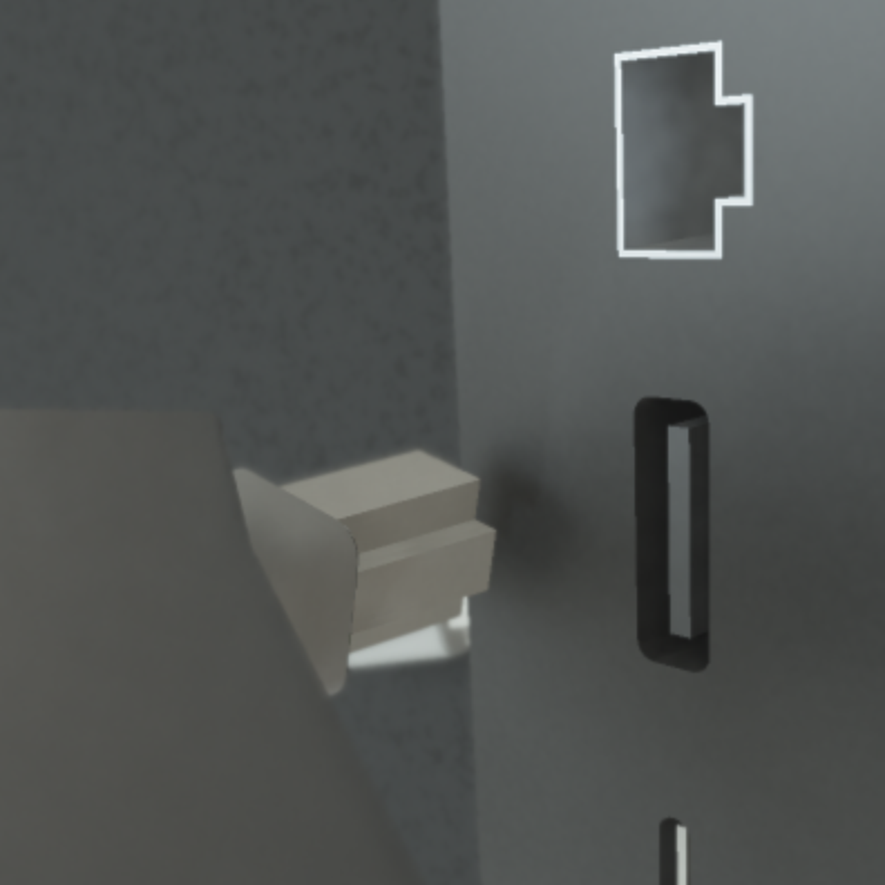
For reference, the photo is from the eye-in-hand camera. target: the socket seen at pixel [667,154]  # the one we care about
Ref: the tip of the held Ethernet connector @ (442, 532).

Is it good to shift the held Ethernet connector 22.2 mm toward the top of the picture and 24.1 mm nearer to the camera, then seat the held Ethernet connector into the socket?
Not yet. Twist the held Ethernet connector 13° anticlockwise, as seen from its back end. Then make that move, and slide it straight in.

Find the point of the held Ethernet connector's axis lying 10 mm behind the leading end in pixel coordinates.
(343, 562)

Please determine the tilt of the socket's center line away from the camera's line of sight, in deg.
39°

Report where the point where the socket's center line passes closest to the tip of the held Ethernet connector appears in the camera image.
(624, 161)

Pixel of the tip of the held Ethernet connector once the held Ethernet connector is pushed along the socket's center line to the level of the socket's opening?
(481, 521)
